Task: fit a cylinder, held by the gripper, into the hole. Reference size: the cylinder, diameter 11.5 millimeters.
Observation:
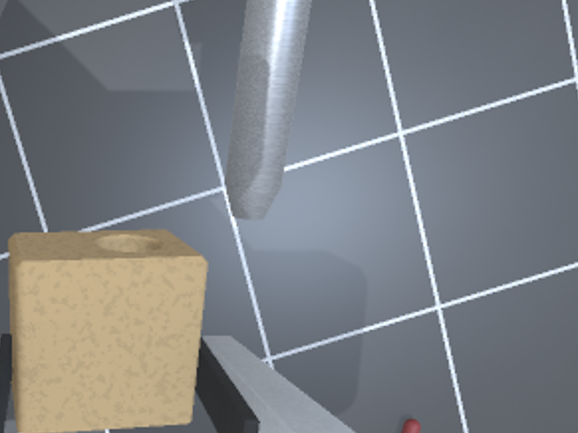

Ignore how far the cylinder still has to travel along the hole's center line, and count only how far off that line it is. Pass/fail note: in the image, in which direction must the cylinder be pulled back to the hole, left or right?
Left
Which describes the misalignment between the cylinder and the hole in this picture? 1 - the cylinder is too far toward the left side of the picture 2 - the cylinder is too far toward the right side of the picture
2
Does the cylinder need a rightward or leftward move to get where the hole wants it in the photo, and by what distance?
Leftward, 23.4 mm
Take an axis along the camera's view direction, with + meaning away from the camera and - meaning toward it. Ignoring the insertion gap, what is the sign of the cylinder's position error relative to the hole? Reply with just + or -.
+
